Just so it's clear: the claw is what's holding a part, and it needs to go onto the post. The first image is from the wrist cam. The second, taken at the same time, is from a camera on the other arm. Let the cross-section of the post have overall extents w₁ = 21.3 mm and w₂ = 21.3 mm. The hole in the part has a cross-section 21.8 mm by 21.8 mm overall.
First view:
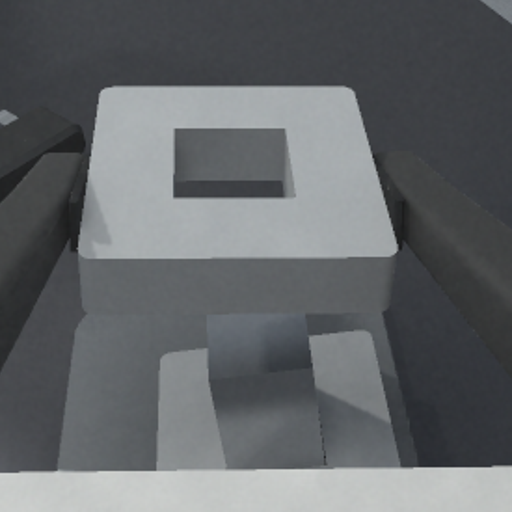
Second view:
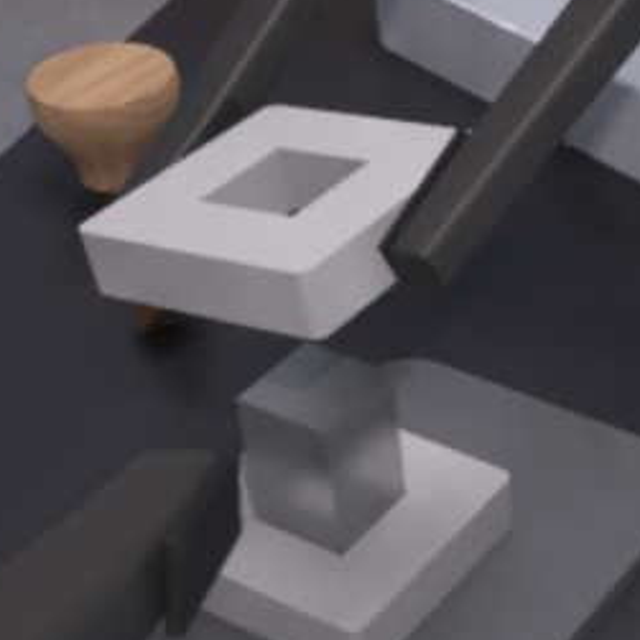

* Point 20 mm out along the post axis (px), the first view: (245, 263)
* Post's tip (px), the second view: (315, 386)
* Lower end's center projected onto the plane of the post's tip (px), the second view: (320, 388)
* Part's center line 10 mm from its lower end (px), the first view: (231, 173)
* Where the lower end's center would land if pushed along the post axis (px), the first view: (251, 335)
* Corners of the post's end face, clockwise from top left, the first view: (206, 304), (302, 292), (313, 367), (208, 379)
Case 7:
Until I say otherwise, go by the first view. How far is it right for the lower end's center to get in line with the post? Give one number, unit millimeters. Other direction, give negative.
1
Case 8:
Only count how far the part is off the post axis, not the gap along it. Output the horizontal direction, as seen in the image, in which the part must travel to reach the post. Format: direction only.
right
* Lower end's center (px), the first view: (230, 215)
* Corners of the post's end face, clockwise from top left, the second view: (236, 398), (306, 341), (393, 373), (324, 433)
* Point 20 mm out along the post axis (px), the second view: (303, 300)
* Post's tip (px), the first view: (257, 334)
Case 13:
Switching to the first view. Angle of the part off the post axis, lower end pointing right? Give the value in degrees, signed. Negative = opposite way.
-9
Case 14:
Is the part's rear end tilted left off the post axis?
No
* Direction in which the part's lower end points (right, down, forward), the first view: [-0.01, 0.86, 0.52]
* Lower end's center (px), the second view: (301, 244)
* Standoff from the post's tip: 33 mm
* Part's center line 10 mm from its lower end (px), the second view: (288, 195)
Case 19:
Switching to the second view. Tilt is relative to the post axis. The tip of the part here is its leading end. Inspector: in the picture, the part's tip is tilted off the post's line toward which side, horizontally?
Right
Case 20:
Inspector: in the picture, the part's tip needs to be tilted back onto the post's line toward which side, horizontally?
Left
